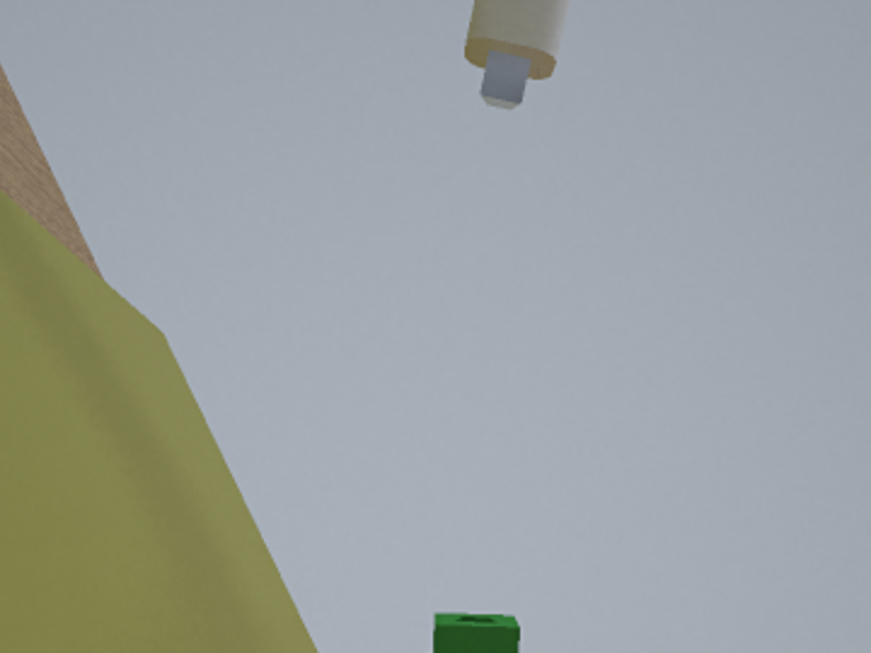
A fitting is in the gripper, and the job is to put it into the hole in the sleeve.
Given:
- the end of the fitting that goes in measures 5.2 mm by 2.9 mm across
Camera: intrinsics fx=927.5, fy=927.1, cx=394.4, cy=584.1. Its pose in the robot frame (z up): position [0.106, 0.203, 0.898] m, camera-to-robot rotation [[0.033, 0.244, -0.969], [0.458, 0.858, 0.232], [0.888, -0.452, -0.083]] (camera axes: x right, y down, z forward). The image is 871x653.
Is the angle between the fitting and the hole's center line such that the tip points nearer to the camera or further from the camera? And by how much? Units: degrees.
0.0 degrees
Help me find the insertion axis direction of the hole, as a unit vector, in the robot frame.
[0.09, 0.87, -0.48]
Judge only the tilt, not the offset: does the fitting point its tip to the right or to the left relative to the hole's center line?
Left
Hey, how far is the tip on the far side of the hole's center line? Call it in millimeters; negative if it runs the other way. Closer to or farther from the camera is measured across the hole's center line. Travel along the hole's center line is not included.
2.7
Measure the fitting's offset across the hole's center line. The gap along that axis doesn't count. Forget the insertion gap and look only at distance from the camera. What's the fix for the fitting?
Move it toward the camera.
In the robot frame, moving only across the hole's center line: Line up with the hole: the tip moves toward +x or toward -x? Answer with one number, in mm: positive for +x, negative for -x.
2.6
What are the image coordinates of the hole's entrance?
(475, 619)
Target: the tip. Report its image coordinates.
(499, 103)
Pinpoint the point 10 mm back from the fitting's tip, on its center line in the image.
(518, 17)
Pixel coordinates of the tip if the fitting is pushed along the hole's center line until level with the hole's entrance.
(477, 616)
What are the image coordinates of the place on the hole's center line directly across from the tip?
(498, 95)
